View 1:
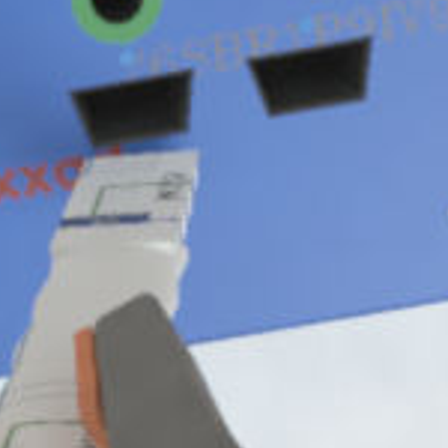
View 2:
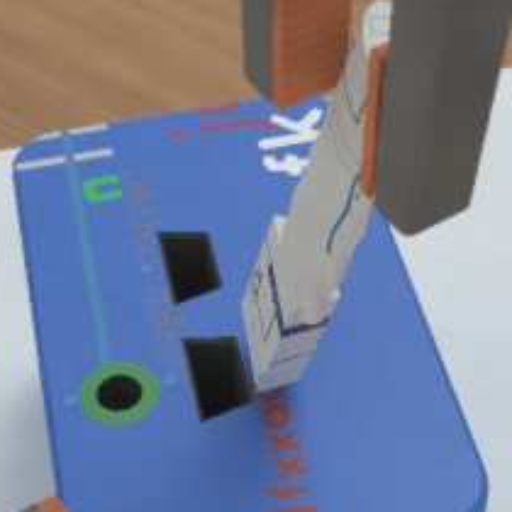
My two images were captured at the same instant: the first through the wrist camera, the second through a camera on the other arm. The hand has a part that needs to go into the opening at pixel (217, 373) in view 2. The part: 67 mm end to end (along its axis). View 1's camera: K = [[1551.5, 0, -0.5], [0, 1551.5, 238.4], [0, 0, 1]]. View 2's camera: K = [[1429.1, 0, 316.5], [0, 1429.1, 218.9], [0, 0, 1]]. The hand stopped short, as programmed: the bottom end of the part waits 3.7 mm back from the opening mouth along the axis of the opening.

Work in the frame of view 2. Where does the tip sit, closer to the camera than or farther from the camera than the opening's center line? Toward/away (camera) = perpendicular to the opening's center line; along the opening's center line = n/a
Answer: farther

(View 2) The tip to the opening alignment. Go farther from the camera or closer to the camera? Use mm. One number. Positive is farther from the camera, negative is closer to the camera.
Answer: -1.0

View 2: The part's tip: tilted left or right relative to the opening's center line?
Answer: left

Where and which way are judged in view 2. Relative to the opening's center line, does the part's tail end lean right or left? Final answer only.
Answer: right

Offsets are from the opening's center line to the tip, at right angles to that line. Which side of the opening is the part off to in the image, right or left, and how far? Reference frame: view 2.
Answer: Right, 7.7 mm

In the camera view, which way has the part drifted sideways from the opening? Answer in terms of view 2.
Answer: To the right

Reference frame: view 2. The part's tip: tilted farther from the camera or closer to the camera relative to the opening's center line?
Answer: farther

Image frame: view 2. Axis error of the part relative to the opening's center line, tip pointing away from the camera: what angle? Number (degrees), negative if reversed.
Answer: 13

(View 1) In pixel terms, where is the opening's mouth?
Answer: [135, 110]

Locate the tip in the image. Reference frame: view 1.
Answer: [146, 177]

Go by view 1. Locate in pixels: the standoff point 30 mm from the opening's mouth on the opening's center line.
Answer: [155, 161]

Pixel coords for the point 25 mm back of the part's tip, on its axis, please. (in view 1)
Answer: [115, 272]

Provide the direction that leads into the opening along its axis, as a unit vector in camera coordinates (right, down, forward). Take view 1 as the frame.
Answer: [0.01, -0.26, 0.96]

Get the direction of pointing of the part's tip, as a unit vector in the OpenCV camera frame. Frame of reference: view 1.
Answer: [0.22, -0.46, 0.86]

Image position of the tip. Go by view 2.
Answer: [270, 348]

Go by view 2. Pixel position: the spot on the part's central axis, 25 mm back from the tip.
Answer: [308, 259]

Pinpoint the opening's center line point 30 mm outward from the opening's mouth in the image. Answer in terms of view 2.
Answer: [205, 228]

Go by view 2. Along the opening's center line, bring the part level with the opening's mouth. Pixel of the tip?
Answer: [271, 364]

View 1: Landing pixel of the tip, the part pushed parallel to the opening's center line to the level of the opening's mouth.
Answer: [144, 170]
